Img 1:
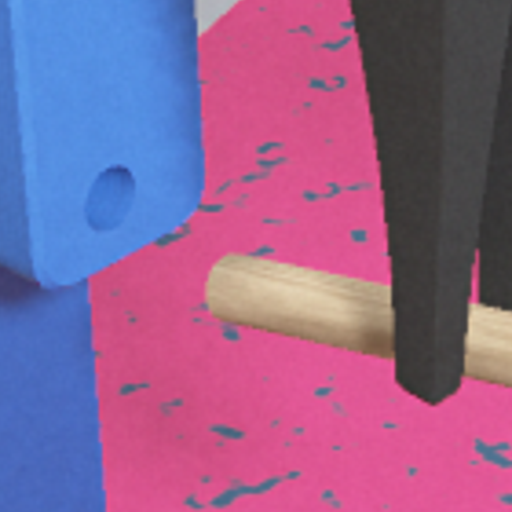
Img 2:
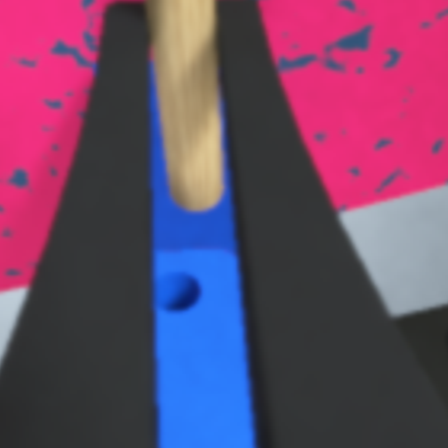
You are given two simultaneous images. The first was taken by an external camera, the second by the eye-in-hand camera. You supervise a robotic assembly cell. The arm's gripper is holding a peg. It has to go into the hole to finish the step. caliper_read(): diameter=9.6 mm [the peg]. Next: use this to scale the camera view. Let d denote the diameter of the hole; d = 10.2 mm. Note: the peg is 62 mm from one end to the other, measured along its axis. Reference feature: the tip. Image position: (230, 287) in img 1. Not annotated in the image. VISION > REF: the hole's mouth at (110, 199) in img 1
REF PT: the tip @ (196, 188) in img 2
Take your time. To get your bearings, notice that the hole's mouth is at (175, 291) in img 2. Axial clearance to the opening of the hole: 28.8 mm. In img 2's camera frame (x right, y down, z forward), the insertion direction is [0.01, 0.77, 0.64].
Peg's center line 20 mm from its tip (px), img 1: (336, 311)
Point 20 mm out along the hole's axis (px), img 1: (209, 243)
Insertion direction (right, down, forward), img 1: [-0.73, -0.35, 0.59]
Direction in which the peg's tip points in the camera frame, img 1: [-0.73, -0.19, 0.66]
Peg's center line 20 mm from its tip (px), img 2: (190, 123)
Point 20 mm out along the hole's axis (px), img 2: (170, 227)
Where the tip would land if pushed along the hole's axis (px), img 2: (201, 284)
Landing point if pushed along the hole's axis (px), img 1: (85, 222)
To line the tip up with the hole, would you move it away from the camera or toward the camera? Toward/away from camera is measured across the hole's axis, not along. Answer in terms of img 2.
Toward
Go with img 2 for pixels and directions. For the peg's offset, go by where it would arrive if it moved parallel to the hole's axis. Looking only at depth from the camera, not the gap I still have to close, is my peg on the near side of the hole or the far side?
It's on the far side.
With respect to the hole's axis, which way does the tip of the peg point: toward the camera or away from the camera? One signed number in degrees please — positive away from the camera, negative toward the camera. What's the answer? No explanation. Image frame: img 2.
10.3
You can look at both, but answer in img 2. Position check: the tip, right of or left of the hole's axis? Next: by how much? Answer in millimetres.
5.1 mm right
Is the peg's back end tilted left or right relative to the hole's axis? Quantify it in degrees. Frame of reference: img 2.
1.4 deg left
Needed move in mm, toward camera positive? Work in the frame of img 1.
-2.9 mm
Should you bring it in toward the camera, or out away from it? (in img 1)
Out away from it
